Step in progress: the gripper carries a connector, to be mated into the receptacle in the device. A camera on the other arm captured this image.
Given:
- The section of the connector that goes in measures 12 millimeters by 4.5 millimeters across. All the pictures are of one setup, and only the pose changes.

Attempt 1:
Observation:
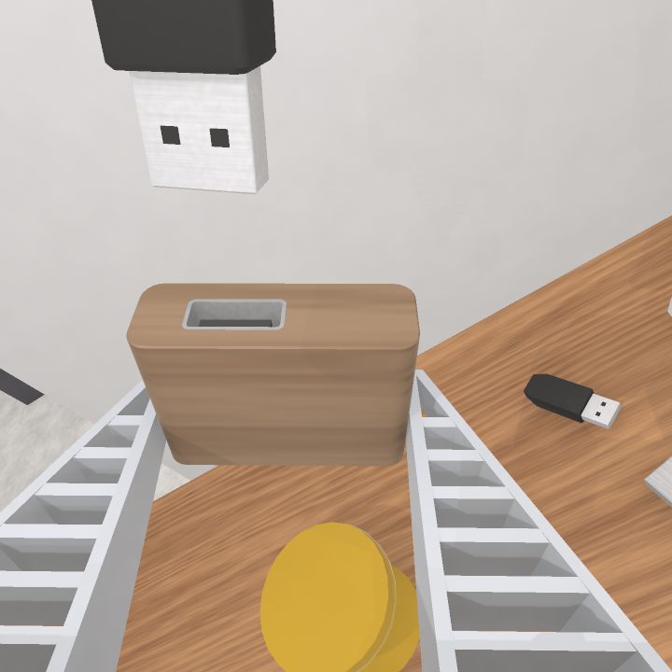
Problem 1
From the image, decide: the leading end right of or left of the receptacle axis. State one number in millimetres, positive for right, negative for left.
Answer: 0.0
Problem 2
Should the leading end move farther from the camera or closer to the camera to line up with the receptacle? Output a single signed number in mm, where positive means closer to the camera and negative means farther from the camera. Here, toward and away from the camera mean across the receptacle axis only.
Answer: 0.0
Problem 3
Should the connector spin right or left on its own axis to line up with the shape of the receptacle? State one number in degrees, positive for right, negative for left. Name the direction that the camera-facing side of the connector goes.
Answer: +11
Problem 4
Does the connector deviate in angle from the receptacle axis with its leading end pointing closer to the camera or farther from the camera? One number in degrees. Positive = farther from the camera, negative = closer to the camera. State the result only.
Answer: -11
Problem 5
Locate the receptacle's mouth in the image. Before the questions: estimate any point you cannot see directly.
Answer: [235, 314]
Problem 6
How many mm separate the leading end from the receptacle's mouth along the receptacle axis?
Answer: 19.6 mm

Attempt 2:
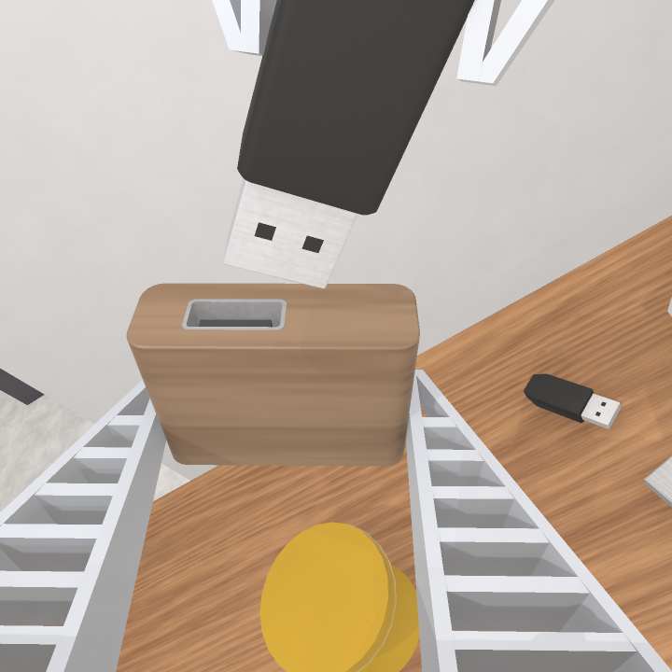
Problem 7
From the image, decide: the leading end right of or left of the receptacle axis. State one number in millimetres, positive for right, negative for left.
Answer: +5.8
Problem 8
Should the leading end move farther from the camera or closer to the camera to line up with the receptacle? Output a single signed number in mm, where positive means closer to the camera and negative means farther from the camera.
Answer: -4.5
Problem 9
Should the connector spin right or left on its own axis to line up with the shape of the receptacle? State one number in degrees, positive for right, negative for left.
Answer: -3
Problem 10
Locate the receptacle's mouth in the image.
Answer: [235, 314]
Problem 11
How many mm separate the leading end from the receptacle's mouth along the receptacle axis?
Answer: 10.8 mm

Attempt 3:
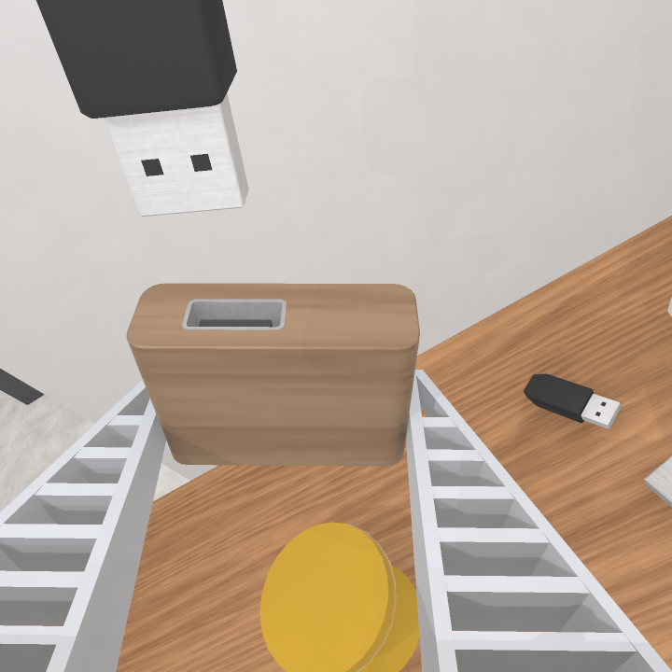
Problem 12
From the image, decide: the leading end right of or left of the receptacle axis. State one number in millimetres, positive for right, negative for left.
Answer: -2.1
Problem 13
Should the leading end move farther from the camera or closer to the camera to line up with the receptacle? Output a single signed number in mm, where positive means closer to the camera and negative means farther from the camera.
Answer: +1.8
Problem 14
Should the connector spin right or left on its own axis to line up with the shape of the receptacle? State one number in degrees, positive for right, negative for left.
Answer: 0
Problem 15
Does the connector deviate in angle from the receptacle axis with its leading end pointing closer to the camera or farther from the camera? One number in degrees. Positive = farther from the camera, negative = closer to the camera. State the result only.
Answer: -6
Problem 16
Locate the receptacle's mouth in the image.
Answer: [235, 314]
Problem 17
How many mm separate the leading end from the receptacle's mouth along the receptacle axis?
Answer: 16.4 mm
